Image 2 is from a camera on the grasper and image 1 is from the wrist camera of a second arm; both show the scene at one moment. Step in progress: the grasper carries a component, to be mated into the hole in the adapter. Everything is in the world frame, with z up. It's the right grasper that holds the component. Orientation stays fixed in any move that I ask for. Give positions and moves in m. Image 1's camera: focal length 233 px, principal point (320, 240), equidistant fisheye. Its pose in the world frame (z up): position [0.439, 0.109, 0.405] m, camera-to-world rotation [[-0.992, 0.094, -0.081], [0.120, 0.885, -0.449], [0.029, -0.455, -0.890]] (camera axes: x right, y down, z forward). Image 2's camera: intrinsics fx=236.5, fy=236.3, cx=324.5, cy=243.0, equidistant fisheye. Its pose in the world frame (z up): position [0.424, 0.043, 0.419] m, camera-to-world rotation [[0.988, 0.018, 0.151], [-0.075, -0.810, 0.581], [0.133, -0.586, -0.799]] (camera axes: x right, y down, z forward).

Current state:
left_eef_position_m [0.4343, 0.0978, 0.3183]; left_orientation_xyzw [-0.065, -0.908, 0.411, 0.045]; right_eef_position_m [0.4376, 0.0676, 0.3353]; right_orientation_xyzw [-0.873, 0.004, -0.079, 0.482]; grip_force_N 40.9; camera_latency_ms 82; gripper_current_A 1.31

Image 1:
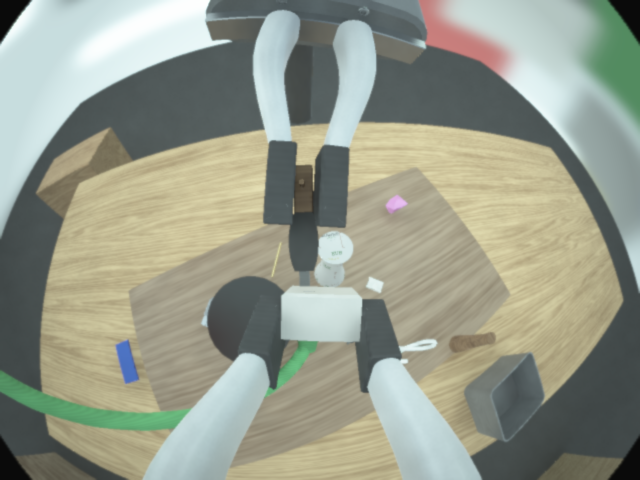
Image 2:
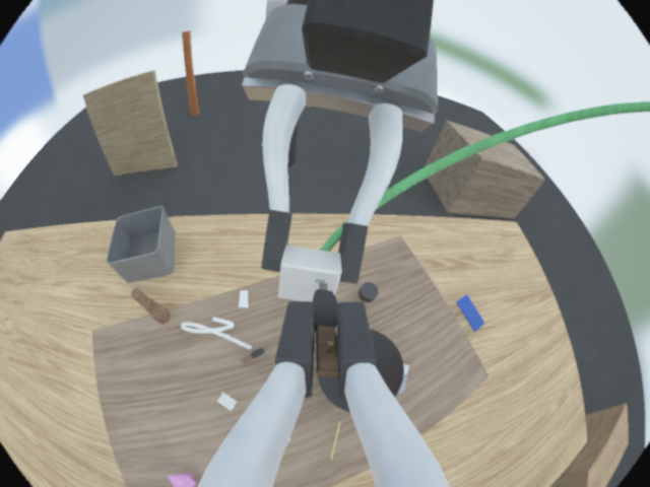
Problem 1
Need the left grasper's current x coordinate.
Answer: 0.4343
